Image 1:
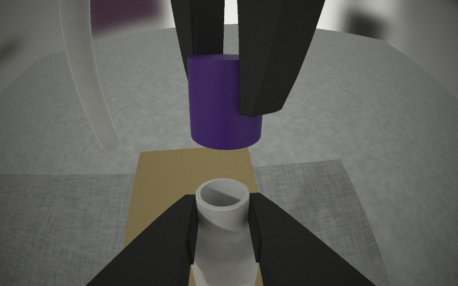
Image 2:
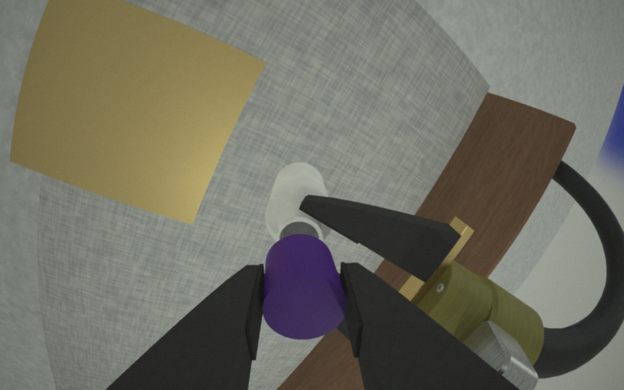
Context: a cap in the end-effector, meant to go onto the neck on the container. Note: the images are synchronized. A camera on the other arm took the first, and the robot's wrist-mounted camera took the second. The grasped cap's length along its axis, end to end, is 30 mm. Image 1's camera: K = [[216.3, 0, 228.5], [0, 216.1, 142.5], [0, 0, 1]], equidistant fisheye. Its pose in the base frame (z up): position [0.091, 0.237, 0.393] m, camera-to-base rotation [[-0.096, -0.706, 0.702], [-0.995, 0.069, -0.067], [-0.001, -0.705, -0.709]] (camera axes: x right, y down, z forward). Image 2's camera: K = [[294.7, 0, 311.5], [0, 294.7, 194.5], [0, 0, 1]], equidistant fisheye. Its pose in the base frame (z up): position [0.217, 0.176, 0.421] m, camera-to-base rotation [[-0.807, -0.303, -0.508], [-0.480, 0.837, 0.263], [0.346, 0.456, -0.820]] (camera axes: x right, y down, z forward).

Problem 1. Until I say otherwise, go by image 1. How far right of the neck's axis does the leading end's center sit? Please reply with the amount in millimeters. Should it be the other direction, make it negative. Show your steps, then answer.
Leading end at (225, 133), neck at (222, 192)
Gap along the axis ≈ 27.3 mm
Pushed straight on, it lands at (226, 190)
Its miss has a component of 4.3 px right
Scale that way ≈ 2.25 px/mm
Offset = 4.3 / 2.25 = 1.9 mm
Final answer: 1.9
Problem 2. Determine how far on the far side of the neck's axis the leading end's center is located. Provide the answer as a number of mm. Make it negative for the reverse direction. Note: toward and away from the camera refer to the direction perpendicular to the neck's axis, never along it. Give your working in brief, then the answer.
Image 1: leading end at (225, 133), neck at (222, 192)
Image 2: leading end at (299, 263), neck at (299, 240)
Let g be the gap along the axis, d the offset away from image 1's camera, and s the offset to the right in image 1
s ≈ 1.9 mm
In image 1 it looks 22.6 mm out along the axis: 0.8 g + 0.6 d - 0.01 s = 22.6
In image 2 it looks -0.1 mm across the axis (right is positive): -0.85 d + 0.52 s = -0.1
Solving: g = 27.3 mm, d = 1.3 mm
Final answer: 1.3
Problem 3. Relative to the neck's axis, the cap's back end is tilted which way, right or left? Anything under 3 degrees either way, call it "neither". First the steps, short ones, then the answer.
Leading end at (225, 133)
20 mm back along its center line: (226, 82)
If it were straight, that would be at (225, 82)
The difference has a component of 1.1 px right
At about 2.78 px/mm, that's 1.1 / 2.78 = 0.4 mm
Its back end leans asin(0.4 / 20) = 1° that way, so its leading end points left
Final answer: neither
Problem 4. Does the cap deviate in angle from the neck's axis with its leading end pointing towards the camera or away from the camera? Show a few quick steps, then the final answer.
If it were straight, the cap would be seen about 69° from end-on
It's seen about 65° from end-on
Its back end leans 69 - 65 = 4° towards the camera, so its leading end points away from the camera
Final answer: Away
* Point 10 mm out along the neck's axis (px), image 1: (221, 173)
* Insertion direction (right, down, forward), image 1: [0.01, 0.92, 0.40]
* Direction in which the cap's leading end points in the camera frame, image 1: [-0.02, 0.89, 0.46]
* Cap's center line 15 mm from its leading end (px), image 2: (301, 284)
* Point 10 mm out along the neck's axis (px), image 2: (299, 249)
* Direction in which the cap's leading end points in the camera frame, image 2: [-0.10, -0.30, 0.95]
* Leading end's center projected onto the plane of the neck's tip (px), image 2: (299, 235)
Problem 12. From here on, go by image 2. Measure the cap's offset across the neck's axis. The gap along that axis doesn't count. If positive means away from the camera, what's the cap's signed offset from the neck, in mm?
-2.3 mm
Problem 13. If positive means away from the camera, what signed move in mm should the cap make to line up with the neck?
+2.3 mm
